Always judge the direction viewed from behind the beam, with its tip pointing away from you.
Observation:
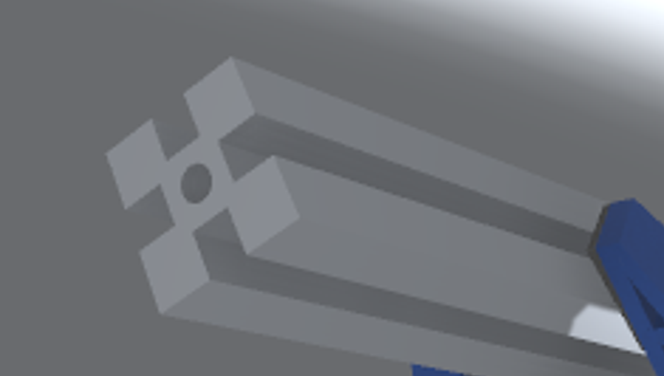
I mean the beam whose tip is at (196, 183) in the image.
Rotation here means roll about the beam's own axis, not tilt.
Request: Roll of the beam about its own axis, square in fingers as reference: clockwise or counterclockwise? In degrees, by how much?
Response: Clockwise, 18°
